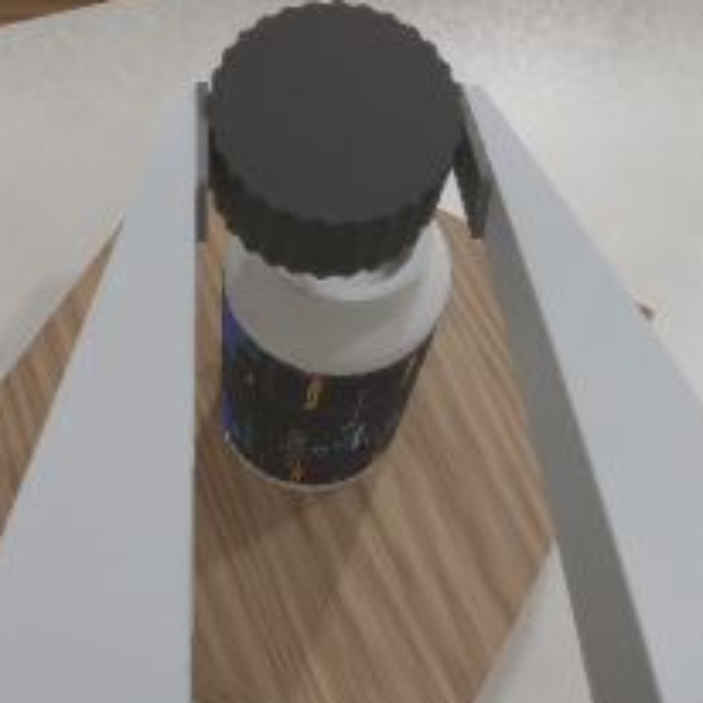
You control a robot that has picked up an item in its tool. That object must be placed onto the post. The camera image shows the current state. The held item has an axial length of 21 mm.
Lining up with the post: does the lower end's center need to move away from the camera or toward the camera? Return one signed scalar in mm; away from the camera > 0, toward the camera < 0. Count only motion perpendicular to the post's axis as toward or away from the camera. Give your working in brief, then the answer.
Lower end at (325, 170), post at (345, 223)
Gap along the axis ≈ 21.0 mm
Pushed straight on, it lands at (315, 235)
Its miss has a component of 16.4 px toward the camera
Scale that way ≈ 4.81 px/mm
Offset = 16.4 / 4.81 = 3.4 mm
Answer: 3.4
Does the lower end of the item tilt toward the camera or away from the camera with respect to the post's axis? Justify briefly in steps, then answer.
Lower end at (325, 170)
20 mm back along its center line: (336, 108)
If it were straight, that would be at (335, 95)
The difference has a component of 11.9 px toward the camera
At about 5.37 px/mm, that's 11.9 / 5.37 = 2.2 mm
Its top leans asin(2.2 / 20) = 6° that way, so its lower end points away from the camera
Answer: Away
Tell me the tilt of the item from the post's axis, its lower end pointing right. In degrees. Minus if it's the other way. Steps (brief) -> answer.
Lower end at (325, 170)
20 mm back along its center line: (336, 108)
If it were straight, that would be at (335, 95)
The difference has a component of 2.3 px right
At about 6.74 px/mm, that's 2.3 / 6.74 = 0.3 mm
Its top leans asin(0.3 / 20) = 1° that way, so its lower end points left
Answer: -1
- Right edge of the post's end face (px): (430, 237)
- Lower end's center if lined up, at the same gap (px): (357, 157)
